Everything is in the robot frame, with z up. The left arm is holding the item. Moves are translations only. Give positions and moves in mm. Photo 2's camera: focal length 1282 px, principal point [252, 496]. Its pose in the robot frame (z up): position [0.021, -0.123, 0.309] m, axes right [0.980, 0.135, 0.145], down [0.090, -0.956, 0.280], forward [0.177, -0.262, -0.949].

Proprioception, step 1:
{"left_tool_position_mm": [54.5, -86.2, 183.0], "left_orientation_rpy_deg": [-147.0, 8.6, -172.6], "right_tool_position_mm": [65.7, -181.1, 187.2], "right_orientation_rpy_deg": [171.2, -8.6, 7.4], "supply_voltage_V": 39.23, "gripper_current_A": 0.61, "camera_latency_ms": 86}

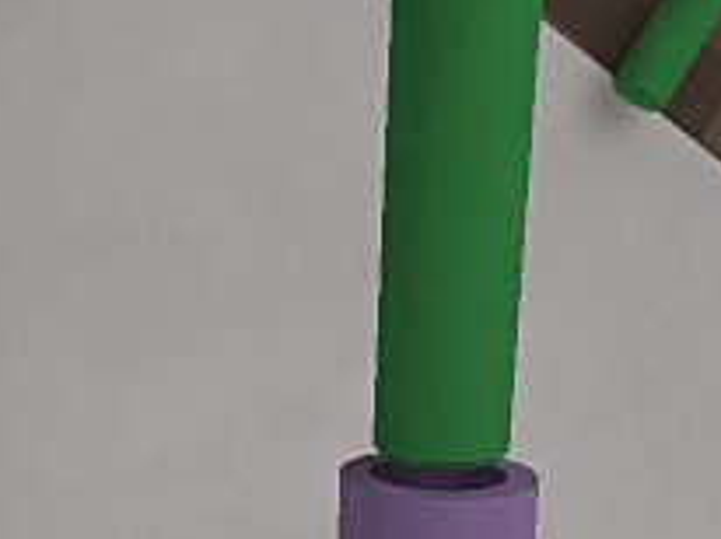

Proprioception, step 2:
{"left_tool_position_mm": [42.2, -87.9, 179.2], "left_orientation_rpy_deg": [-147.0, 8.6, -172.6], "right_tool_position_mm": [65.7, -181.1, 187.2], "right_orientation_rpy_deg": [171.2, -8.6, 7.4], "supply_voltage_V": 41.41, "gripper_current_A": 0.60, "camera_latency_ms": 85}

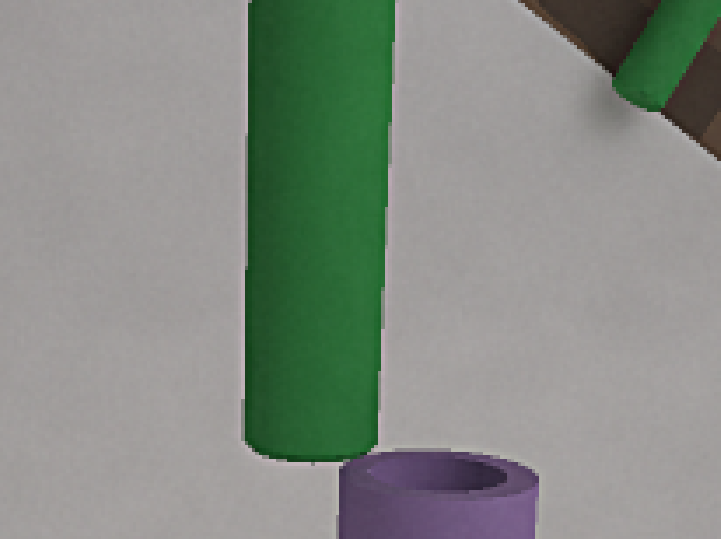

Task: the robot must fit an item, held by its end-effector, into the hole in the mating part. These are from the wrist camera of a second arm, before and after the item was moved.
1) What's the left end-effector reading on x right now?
42.2 mm
